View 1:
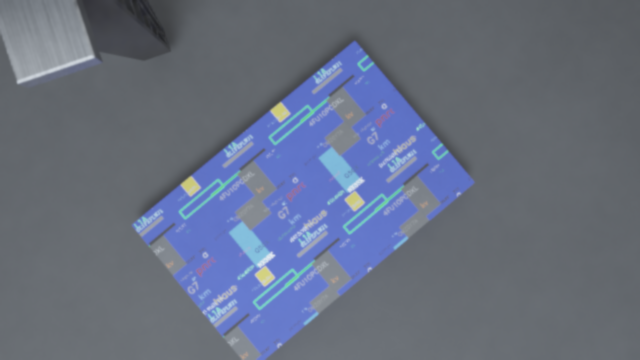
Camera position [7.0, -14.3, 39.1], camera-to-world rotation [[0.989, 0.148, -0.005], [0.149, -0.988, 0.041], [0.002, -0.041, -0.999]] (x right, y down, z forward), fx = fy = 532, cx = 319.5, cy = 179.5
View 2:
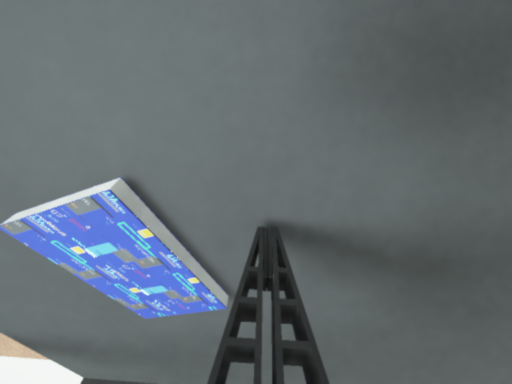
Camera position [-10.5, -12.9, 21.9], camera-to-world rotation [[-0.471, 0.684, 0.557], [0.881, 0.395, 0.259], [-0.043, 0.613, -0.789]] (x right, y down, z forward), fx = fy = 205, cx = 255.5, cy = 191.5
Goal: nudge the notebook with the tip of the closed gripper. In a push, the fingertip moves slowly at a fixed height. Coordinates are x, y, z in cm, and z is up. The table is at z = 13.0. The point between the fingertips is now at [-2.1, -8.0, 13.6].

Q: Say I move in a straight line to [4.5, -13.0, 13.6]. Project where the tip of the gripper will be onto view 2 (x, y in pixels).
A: [161, 262]

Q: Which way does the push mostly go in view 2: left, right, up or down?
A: left

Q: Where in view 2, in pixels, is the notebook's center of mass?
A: [136, 267]

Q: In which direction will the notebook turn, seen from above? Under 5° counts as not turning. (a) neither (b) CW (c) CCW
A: a
